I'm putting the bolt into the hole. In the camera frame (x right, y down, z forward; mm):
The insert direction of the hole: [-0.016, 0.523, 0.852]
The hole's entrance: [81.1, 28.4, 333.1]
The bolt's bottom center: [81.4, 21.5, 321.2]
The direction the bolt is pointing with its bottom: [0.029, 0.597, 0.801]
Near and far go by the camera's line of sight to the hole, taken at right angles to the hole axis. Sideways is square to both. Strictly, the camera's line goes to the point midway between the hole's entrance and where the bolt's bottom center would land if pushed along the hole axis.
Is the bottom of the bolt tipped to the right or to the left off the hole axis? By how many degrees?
5° right
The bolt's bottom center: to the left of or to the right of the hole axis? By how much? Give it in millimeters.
0 mm
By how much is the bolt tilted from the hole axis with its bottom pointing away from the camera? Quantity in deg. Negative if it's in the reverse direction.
-3
